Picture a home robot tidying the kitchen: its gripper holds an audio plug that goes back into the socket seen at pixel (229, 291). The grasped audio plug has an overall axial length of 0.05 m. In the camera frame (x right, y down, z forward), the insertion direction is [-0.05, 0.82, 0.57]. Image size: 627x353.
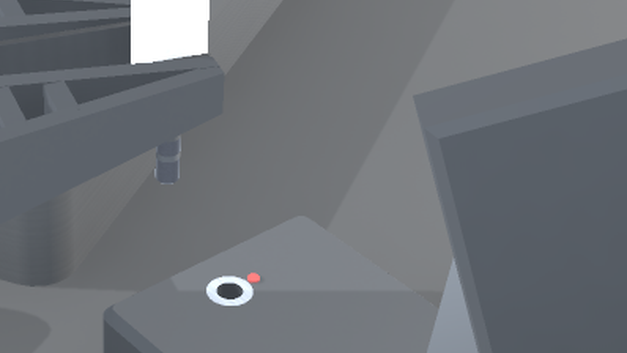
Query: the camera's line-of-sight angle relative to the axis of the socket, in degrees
51.1
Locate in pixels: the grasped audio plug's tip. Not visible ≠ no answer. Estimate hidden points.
(167, 179)
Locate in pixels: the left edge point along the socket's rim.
(216, 290)
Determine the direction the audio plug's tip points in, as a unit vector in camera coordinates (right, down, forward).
[-0.05, 0.82, 0.57]
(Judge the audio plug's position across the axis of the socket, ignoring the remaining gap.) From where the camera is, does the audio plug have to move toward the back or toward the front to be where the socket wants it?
back
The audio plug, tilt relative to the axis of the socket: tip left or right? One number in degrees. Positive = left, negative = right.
0.0
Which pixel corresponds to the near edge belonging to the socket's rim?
(229, 299)
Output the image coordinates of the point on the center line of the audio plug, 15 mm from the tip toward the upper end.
(168, 91)
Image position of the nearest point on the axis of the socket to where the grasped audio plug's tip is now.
(235, 165)
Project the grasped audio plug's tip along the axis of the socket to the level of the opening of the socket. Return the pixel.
(165, 307)
